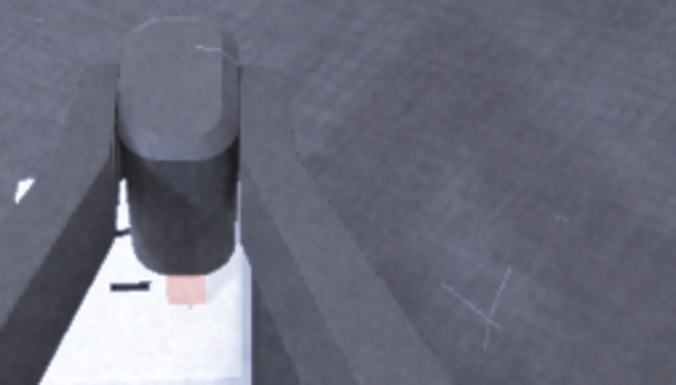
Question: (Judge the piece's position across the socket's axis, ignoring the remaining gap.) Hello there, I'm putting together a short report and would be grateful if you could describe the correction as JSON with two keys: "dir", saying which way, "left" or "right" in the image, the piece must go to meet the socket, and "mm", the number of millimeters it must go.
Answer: {"dir": "left", "mm": 8.7}

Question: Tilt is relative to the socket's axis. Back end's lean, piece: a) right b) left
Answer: a

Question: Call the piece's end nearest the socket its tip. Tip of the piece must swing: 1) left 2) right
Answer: 2

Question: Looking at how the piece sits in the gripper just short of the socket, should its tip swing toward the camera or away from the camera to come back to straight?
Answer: Its tip should swing 14.9° toward the camera.

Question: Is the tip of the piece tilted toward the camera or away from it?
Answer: away

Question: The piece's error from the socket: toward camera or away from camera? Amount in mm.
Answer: Toward camera, 6.0 mm.

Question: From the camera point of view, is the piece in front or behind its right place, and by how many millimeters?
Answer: In front, 6.0 mm
